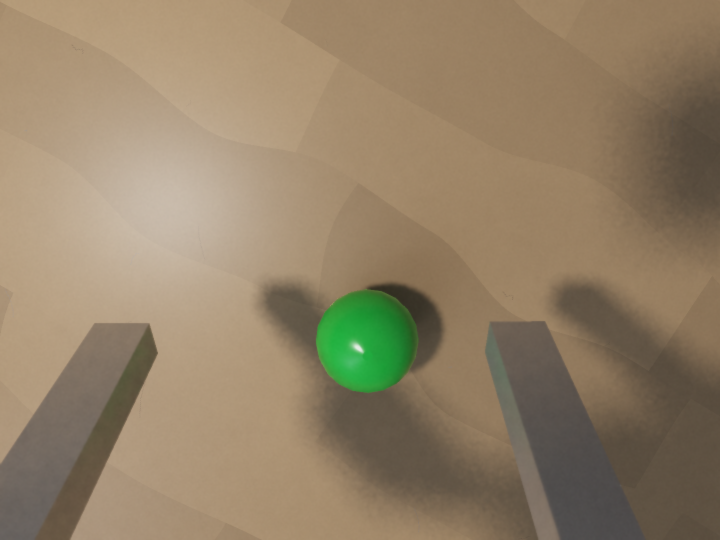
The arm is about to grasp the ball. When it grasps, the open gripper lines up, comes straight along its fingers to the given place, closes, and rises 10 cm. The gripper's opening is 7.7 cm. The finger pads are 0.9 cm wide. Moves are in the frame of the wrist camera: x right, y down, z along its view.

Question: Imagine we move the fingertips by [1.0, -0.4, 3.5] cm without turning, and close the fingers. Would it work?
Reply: No.

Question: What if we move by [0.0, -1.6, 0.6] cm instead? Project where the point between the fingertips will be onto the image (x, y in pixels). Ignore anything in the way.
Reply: [322, 268]

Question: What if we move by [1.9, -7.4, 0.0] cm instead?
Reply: [400, 18]

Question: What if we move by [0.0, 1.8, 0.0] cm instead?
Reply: [320, 413]

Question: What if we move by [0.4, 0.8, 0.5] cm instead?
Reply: [336, 369]

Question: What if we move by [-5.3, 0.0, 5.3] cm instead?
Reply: [172, 316]

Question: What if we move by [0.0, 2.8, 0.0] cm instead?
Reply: [320, 457]
